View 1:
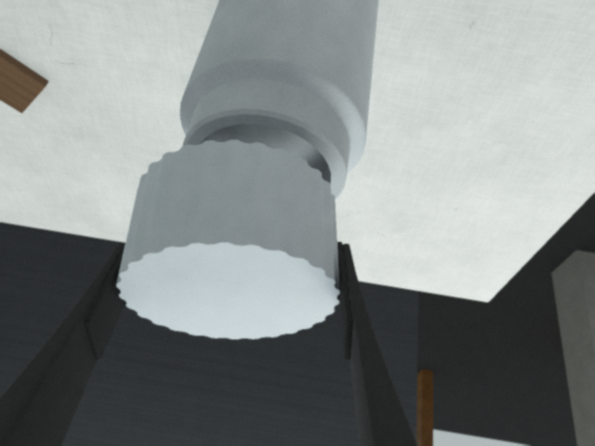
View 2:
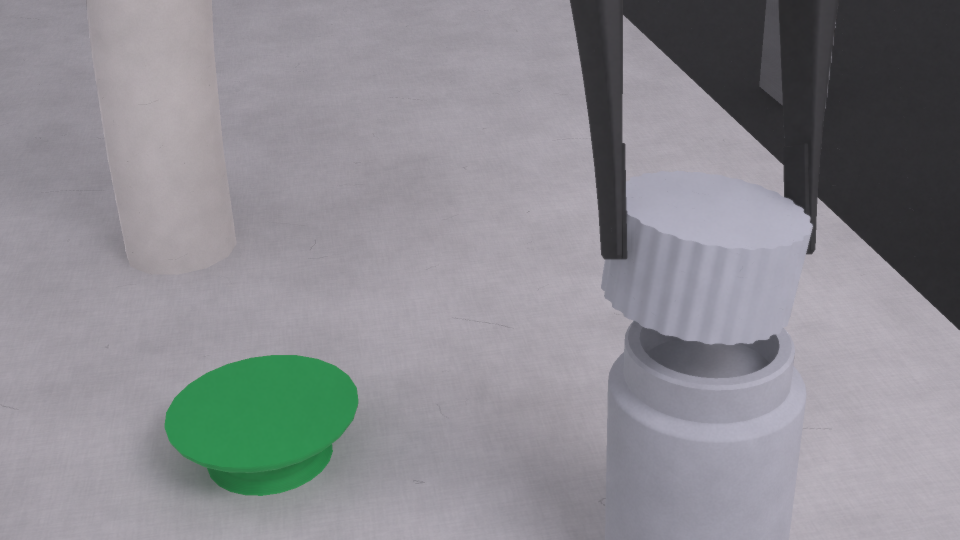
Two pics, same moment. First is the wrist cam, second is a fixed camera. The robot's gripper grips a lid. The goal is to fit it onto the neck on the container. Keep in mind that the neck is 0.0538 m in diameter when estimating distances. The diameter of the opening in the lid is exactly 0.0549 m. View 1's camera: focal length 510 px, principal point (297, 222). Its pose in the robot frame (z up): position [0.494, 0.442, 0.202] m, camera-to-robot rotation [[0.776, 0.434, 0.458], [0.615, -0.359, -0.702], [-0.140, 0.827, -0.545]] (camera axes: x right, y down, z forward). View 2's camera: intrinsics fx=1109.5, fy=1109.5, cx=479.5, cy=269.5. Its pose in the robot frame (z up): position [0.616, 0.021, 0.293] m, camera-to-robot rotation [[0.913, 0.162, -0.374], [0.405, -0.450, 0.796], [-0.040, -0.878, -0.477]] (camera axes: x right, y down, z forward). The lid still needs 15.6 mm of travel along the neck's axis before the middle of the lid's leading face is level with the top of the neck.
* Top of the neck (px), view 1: (263, 172)

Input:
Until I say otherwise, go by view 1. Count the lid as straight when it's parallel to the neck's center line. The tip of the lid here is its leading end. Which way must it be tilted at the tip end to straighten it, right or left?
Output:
right
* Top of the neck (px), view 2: (708, 339)
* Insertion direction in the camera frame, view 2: [0.04, 0.88, 0.48]
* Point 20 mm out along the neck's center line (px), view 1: (251, 223)
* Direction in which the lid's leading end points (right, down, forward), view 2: [-0.10, 0.89, 0.44]
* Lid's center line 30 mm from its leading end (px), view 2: (712, 210)
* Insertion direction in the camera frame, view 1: [0.14, -0.83, 0.54]
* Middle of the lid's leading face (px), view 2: (694, 297)

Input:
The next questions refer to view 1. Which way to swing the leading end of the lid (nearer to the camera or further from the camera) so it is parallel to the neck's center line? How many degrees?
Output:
Nearer, 2 degrees

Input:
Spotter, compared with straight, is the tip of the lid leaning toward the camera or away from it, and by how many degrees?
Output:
Away from the camera, 2°
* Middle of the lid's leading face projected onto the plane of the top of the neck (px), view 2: (692, 339)

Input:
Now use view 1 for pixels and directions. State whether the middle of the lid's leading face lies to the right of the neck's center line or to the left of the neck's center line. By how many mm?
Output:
Left, 5.3 mm

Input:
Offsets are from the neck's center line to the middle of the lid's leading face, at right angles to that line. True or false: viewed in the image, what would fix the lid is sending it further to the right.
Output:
True
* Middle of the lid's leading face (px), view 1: (237, 206)
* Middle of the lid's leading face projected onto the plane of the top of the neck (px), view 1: (247, 167)
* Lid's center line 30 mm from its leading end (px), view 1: (230, 296)
